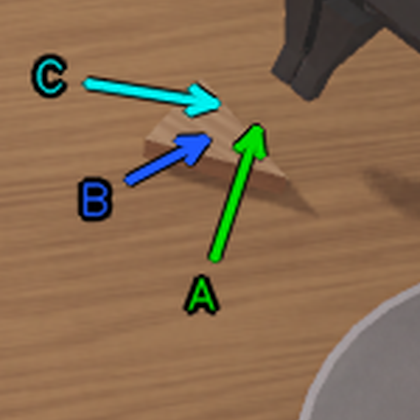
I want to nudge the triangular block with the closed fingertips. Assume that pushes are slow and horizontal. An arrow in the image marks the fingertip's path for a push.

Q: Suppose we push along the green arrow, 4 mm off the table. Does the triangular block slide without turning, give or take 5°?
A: No
